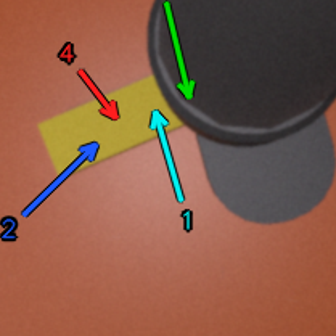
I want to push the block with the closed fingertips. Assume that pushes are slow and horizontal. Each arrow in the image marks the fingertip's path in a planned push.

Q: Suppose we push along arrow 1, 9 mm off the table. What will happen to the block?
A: It slides, and turns counterclockwise by about 25° (seen from above).
